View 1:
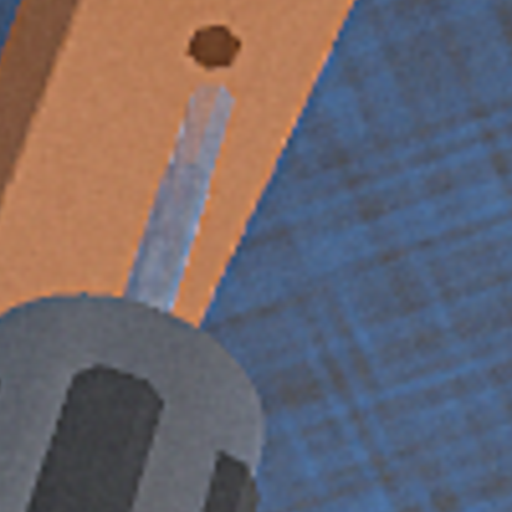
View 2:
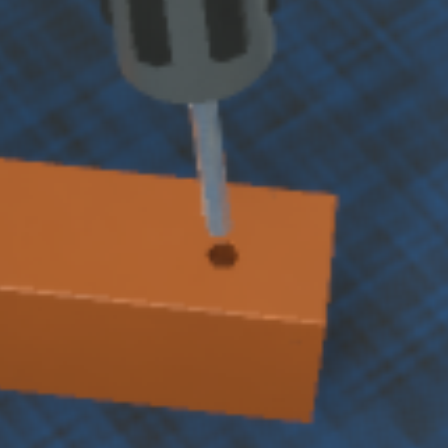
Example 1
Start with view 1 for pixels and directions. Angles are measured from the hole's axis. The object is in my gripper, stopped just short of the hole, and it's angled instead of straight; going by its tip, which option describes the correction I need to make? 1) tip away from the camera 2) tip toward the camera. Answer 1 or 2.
1
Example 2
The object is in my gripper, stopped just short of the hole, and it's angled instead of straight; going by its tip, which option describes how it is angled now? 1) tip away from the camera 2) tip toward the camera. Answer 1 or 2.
2
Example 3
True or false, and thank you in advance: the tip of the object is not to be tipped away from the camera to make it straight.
False
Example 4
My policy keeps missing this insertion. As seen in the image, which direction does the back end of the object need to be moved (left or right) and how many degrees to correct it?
Right, 14 degrees
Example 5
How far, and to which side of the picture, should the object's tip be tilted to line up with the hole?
14° to the left
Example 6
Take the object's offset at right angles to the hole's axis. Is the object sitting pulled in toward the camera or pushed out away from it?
Pushed out away from the camera, 0.7 mm.
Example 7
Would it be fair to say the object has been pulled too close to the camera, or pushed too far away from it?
pushed
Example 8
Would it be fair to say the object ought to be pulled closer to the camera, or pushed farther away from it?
pulled
